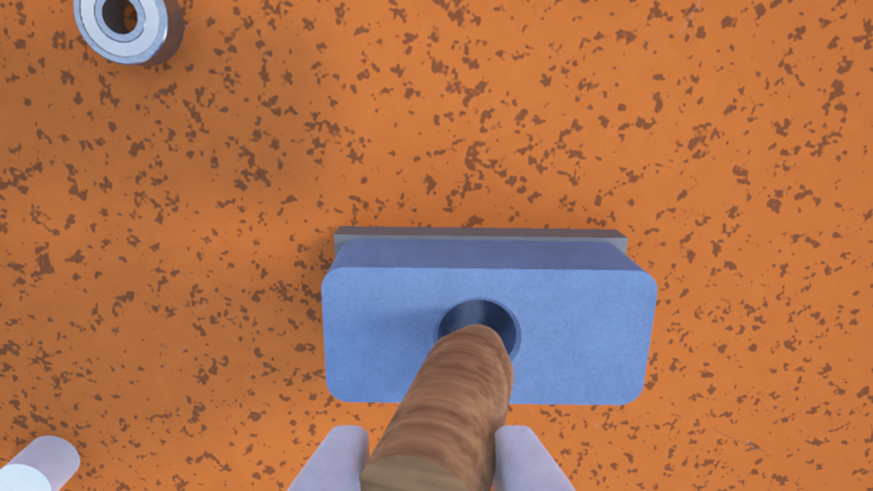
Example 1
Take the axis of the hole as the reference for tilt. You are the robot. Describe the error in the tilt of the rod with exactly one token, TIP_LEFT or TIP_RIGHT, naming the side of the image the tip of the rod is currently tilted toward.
TIP_RIGHT

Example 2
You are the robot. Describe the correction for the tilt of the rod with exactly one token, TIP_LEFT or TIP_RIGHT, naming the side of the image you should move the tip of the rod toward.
TIP_LEFT

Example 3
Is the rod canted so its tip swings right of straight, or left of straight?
Right
